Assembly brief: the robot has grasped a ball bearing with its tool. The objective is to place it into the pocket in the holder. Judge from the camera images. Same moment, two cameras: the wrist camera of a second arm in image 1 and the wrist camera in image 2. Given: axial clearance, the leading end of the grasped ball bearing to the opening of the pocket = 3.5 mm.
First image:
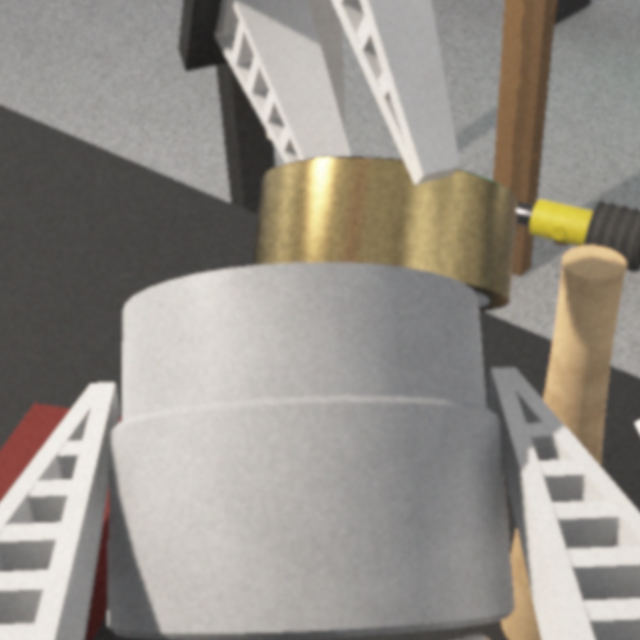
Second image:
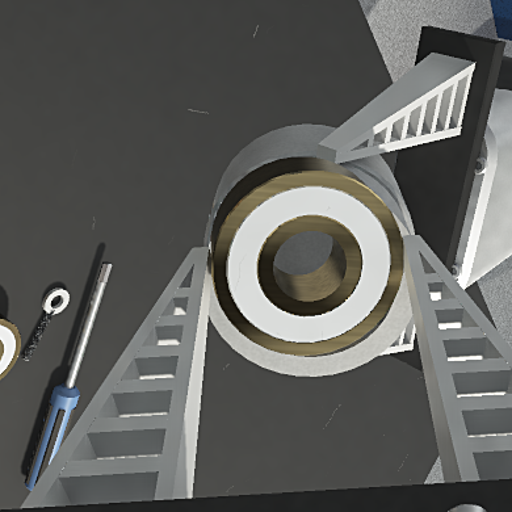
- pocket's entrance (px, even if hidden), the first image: (301, 312)
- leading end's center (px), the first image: (378, 292)
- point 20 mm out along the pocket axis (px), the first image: (296, 177)
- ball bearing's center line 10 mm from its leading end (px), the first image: (385, 224)
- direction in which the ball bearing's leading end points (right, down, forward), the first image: [-0.10, 0.99, -0.13]
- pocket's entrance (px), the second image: (311, 284)
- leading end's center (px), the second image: (299, 243)
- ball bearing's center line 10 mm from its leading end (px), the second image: (306, 258)
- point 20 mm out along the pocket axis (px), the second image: (314, 334)
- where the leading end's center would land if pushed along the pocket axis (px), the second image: (299, 236)
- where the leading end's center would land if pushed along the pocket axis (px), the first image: (380, 316)
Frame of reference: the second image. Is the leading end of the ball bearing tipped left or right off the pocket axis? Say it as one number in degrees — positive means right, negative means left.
-8
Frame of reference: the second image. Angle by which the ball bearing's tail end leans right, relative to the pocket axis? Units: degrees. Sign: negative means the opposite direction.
8
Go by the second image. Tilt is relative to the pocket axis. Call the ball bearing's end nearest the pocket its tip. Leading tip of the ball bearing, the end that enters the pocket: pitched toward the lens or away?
Away
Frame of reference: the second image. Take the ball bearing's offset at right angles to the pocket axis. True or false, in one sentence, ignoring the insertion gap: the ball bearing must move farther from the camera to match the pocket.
True, it must move farther from the camera.
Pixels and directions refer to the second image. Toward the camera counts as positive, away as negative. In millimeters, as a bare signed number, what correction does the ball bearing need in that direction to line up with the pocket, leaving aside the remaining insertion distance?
-12
